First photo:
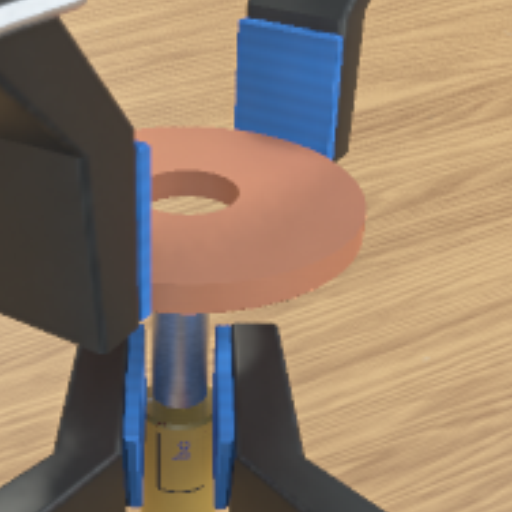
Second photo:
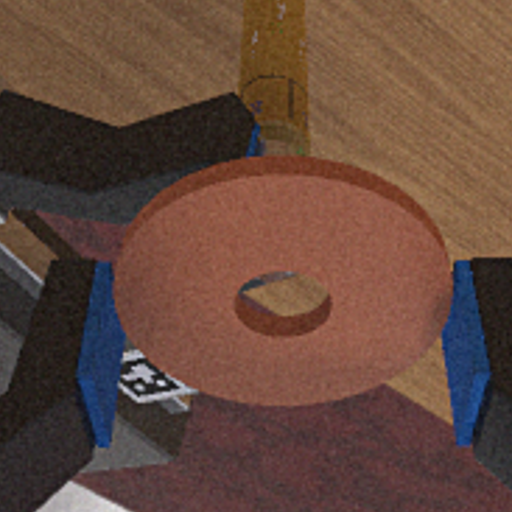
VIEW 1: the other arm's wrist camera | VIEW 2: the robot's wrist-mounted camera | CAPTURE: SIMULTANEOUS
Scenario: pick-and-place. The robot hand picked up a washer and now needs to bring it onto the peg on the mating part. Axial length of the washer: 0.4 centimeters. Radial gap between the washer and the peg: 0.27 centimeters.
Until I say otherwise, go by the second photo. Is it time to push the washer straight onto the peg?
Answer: Yes. It's lined up and straight, so push it straight on.
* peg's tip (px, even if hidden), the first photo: (181, 241)
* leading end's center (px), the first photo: (187, 218)
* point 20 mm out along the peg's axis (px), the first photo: (183, 106)
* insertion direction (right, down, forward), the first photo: [-0.01, 0.82, 0.57]
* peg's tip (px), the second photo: (270, 271)
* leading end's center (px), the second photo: (283, 284)
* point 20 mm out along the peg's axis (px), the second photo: (269, 378)
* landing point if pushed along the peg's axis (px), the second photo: (283, 270)
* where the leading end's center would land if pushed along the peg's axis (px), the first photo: (187, 236)
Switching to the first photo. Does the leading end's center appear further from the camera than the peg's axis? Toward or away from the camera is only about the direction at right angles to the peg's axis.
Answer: yes
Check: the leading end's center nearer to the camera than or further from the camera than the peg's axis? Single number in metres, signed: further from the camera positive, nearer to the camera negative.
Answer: 0.0016
